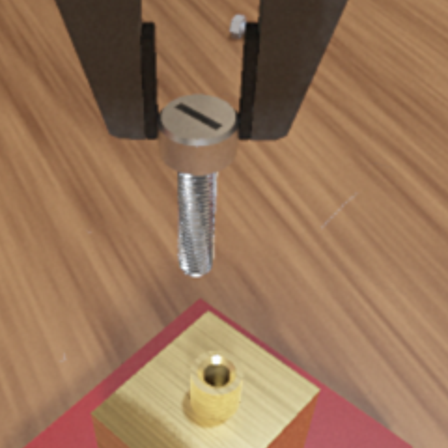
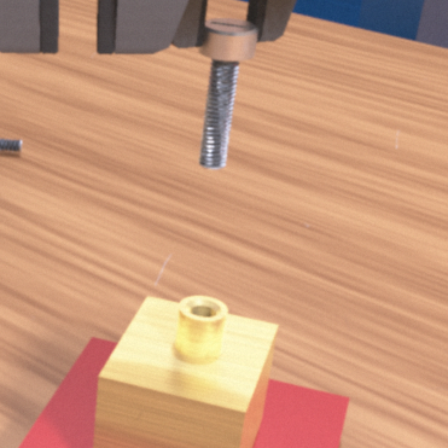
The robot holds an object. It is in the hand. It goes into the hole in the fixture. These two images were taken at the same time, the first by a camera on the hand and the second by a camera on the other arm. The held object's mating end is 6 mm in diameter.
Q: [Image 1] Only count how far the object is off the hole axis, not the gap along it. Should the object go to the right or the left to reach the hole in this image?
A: The right
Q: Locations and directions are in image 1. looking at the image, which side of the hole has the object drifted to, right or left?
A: left
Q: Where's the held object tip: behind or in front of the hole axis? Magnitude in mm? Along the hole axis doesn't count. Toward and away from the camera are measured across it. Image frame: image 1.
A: 4 mm in front
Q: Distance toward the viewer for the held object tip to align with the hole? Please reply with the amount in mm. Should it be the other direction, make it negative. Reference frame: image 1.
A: -4
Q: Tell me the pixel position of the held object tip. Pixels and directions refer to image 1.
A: (195, 264)
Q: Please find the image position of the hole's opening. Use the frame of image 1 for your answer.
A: (216, 372)
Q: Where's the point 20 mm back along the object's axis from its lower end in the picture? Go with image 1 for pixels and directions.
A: (197, 173)
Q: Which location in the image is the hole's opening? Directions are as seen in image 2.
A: (203, 308)
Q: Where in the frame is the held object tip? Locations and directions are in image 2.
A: (211, 164)
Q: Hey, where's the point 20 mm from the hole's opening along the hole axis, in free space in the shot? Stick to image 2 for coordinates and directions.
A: (213, 233)
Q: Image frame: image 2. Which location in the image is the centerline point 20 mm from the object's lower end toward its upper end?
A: (223, 74)
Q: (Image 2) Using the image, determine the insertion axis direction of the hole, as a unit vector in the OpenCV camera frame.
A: [-0.03, 0.87, 0.50]
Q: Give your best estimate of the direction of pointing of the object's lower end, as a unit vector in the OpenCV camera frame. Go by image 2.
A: [-0.03, 0.86, 0.50]
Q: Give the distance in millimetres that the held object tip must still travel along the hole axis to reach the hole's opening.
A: 39 mm
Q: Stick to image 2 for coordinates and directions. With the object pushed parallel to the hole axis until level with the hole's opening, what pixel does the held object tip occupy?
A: (192, 319)
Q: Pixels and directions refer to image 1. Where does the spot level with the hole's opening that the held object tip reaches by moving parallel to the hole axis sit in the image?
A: (193, 387)
